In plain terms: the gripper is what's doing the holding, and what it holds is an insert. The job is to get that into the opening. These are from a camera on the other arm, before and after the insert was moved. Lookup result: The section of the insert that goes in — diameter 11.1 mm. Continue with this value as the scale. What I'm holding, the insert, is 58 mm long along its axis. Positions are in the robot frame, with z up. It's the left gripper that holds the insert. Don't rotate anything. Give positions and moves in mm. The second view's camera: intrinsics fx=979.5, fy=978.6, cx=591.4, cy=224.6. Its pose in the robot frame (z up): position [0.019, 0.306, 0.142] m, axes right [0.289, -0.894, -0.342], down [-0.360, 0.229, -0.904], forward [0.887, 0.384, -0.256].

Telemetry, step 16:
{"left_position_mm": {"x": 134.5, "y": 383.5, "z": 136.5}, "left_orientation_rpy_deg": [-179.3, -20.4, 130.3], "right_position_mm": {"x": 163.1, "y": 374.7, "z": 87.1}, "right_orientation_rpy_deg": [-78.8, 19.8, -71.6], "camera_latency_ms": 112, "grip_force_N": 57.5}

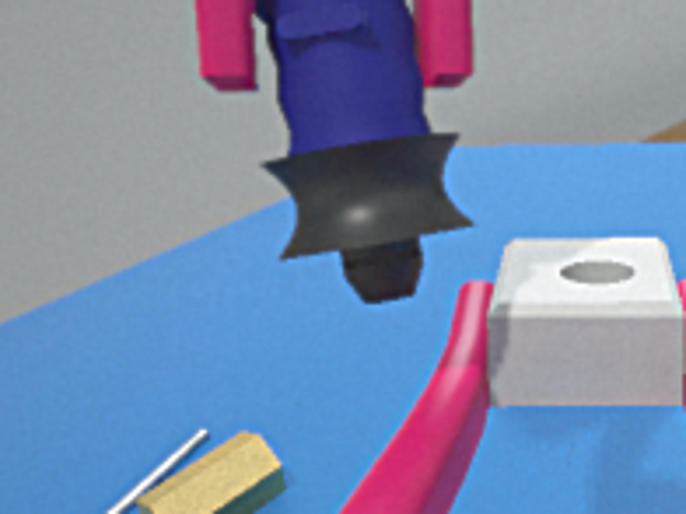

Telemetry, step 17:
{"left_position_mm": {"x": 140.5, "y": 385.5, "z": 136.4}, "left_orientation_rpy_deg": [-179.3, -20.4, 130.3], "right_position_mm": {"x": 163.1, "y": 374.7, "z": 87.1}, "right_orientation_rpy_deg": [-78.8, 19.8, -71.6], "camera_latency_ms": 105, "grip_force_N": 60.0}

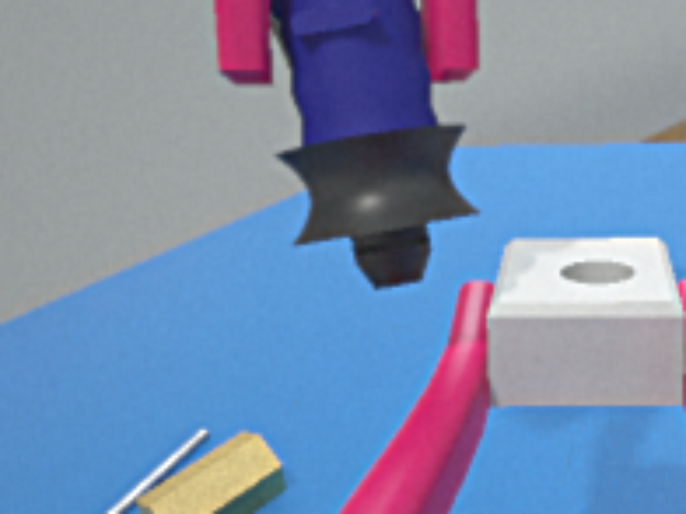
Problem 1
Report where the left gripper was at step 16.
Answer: {"x": 134.5, "y": 383.5, "z": 136.5}
